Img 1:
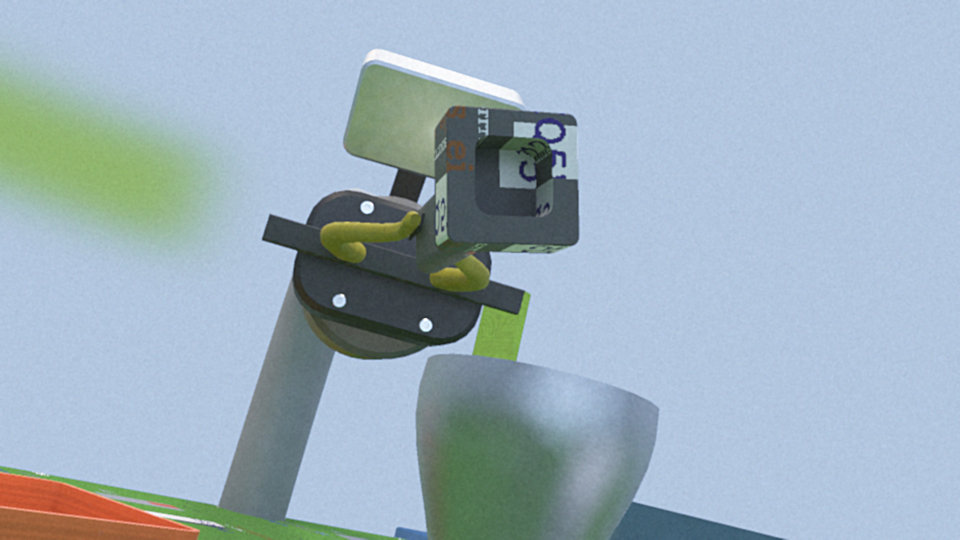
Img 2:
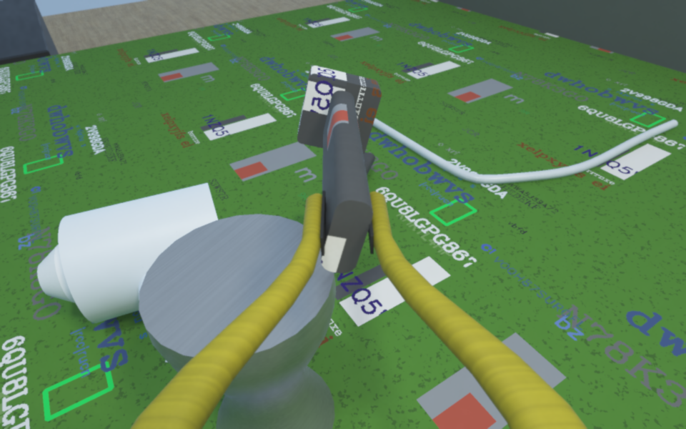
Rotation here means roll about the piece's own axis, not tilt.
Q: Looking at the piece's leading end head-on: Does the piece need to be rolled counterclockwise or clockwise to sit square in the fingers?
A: Clockwise
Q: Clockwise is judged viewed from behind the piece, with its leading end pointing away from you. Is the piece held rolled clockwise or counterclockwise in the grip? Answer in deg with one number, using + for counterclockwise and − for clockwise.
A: -16
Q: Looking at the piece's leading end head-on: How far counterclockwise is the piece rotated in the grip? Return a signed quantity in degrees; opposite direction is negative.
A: 16
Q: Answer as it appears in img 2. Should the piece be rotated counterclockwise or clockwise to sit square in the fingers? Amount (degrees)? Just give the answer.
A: 16 degrees counterclockwise
